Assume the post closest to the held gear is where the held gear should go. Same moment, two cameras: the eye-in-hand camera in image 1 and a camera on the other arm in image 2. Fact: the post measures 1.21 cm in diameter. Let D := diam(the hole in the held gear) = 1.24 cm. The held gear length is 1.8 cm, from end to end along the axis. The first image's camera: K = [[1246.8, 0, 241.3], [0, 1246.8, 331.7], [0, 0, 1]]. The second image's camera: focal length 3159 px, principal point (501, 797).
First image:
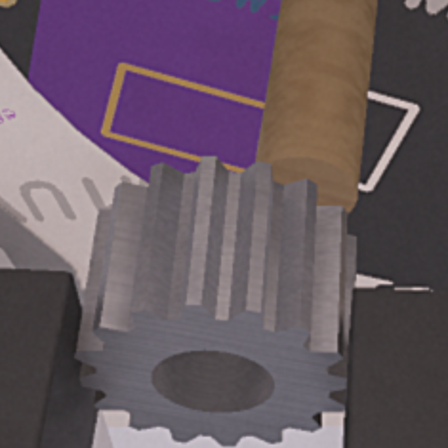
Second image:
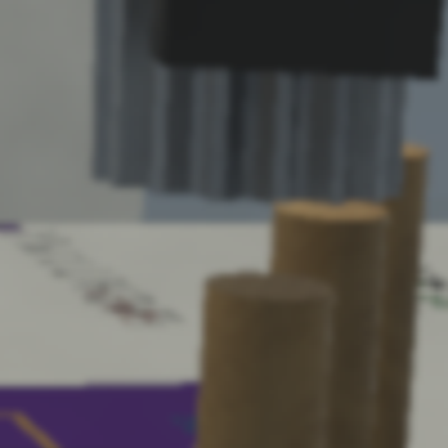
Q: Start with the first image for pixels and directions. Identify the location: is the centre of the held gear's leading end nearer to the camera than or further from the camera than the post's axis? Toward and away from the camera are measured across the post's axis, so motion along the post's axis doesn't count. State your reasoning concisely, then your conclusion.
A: The first image: leading end at (225, 241), post at (304, 191)
The second image: leading end at (246, 184), post at (268, 285)
Let g be the gap along the axis, d the offset away from the first image's camera, and s the offset to the right in the first image
s ≈ -7.7 mm
In the first image it looks 6.3 mm out along the axis: 0.78 g + 0.63 d + 0.02 s = 6.3
In the second image it looks -2.5 mm across the axis (right is positive): 1.0 d - 0.04 s = -2.5
Solving: g = 10.5 mm, d = -2.8 mm
Final answer: Nearer
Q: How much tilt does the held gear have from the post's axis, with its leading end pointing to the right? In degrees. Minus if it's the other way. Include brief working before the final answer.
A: Leading end at (225, 241)
10 mm back along its center line: (218, 319)
If it were straight, that would be at (212, 319)
The difference has a component of 6.0 px to the right
At about 9.7 px/mm, that's 6.0 / 9.7 = 0.6 mm
Its rear end leans asin(0.6 / 10) = 3° that way, so its leading end points to the left
Final answer: -3
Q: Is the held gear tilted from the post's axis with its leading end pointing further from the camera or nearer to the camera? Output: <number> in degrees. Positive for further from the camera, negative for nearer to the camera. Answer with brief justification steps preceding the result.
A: If it were straight, the held gear would be seen about 54° from end-on
It's seen about 54° from end-on
Its rear end leans 54 - 54 = 0°
Final answer: 0
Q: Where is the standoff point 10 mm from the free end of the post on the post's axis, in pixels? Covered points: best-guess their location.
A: (294, 263)
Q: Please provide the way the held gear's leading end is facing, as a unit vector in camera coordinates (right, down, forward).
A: [0.07, -0.84, 0.53]
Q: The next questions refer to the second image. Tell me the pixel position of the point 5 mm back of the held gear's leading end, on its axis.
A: (248, 128)
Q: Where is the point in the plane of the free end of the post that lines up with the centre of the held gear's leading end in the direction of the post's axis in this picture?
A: (240, 301)
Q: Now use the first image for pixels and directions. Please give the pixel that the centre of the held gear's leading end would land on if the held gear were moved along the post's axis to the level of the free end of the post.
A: (238, 166)
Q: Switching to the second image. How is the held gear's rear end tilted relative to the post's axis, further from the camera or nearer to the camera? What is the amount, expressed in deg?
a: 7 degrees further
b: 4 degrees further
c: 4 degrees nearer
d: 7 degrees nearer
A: b
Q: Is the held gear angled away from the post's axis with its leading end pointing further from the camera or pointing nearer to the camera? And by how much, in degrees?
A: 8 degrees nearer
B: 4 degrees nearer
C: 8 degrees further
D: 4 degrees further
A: B
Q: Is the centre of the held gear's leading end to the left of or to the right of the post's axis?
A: Left
